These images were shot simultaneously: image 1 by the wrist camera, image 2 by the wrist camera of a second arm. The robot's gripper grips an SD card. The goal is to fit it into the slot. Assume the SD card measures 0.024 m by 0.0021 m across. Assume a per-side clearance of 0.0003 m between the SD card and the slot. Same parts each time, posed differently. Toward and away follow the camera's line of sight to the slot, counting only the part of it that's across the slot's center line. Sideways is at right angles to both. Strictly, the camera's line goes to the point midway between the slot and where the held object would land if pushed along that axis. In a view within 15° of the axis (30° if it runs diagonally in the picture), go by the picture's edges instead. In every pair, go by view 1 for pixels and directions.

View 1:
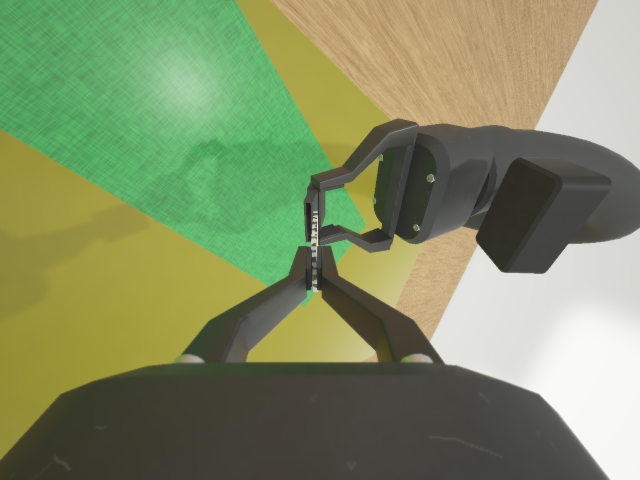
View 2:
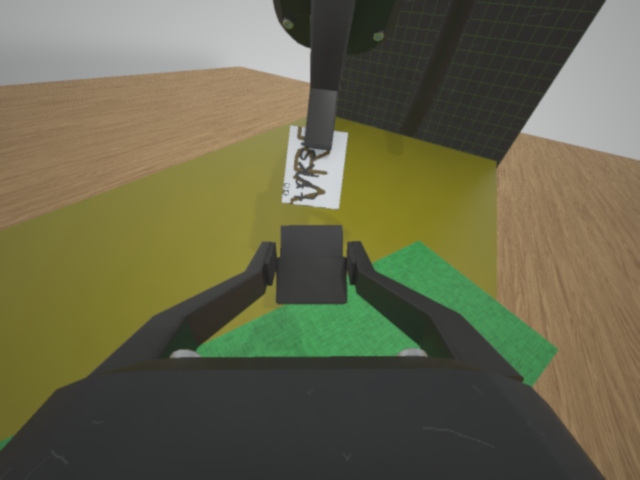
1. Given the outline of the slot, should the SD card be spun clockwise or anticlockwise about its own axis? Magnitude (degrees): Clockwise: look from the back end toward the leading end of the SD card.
1° clockwise
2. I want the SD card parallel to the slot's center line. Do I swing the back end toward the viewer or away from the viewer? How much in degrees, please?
10° away
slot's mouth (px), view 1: (308, 223)
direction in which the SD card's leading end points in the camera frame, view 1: [0.00, -0.49, 0.87]
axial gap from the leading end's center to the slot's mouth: 7.6 mm

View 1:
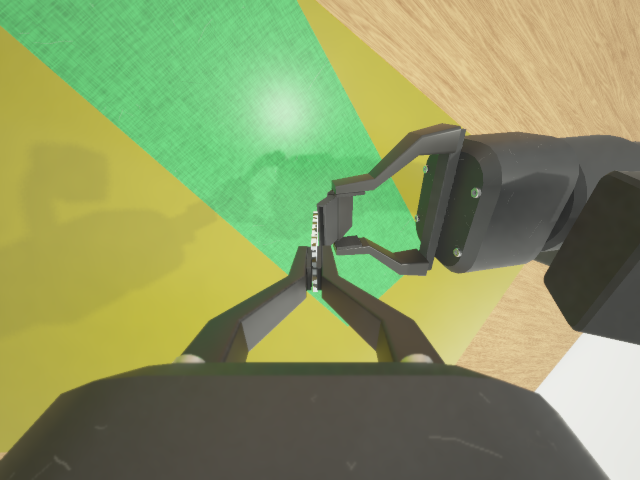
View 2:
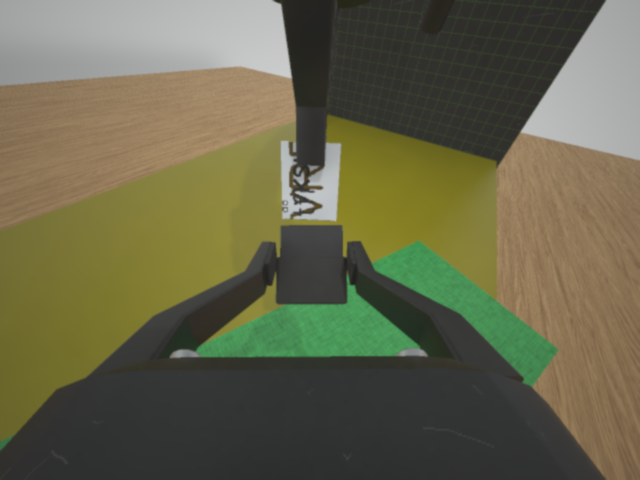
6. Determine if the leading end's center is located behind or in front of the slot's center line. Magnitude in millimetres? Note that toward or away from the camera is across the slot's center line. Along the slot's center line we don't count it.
1.9 mm behind
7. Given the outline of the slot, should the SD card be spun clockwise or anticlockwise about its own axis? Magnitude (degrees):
2° anticlockwise
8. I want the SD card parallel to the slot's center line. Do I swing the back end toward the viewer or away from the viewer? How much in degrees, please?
22° away
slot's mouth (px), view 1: (321, 228)
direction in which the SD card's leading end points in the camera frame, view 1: [0.00, -0.49, 0.87]
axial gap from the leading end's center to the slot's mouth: 3.5 mm

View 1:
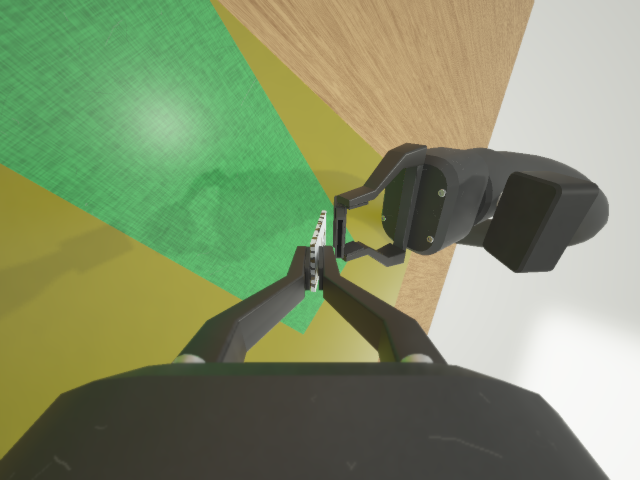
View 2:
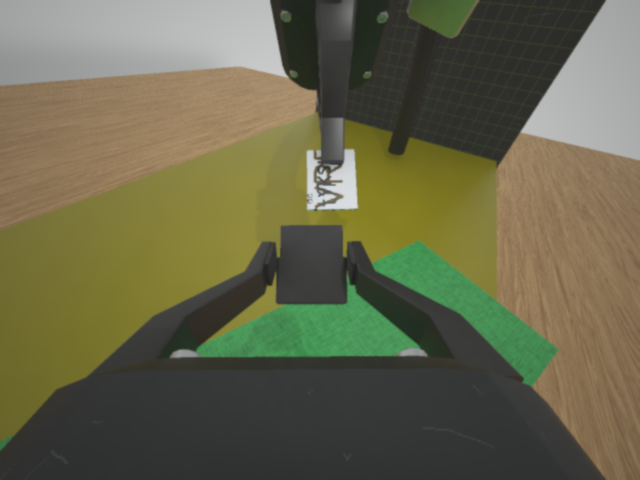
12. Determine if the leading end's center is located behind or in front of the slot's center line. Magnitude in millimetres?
9.6 mm in front
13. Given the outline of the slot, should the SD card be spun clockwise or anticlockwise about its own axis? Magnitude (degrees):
1° anticlockwise
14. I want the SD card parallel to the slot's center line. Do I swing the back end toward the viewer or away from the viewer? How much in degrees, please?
1° toward
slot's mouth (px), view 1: (339, 239)
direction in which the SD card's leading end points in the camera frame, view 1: [0.15, -0.50, 0.85]
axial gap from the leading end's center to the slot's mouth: 9.7 mm

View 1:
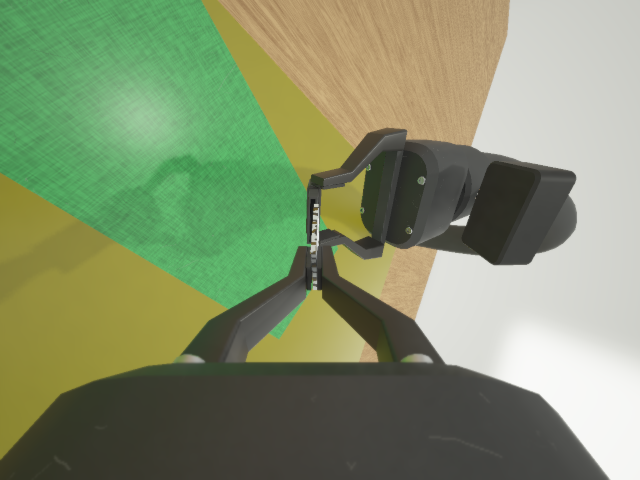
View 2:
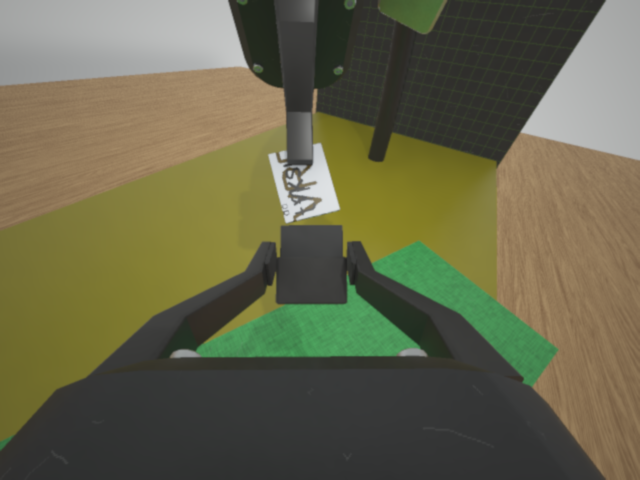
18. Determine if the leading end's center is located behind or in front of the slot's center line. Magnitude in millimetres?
0.8 mm in front
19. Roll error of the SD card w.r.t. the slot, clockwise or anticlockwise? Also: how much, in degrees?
3° anticlockwise
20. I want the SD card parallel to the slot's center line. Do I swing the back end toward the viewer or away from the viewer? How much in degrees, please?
15° toward
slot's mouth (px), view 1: (312, 221)
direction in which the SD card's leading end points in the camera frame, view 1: [0.02, -0.68, 0.74]
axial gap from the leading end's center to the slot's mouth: 3.6 mm

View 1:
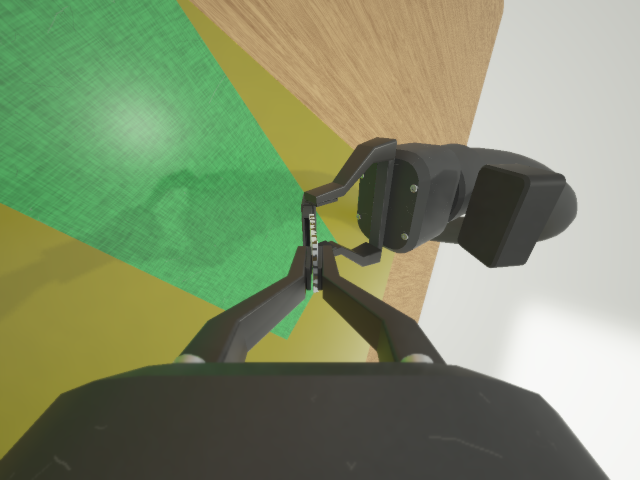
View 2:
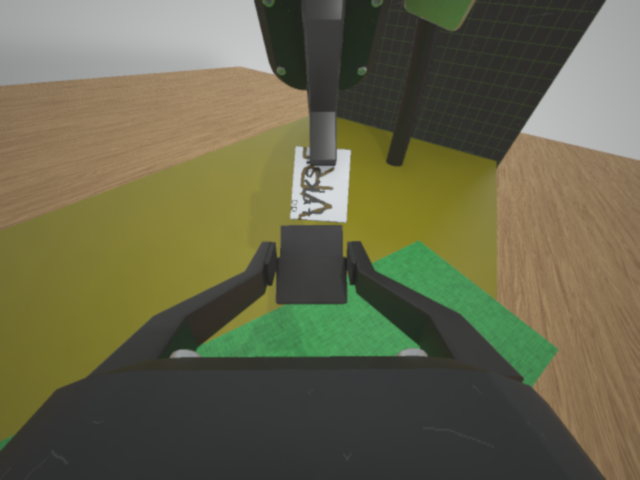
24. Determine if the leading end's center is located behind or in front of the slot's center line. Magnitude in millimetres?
3.1 mm in front
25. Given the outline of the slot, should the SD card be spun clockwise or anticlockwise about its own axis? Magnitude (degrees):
0°
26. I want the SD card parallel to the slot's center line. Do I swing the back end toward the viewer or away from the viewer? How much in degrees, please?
5° away
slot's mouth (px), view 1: (307, 238)
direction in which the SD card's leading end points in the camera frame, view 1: [-0.07, -0.42, 0.90]
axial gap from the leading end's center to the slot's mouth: 1.8 mm
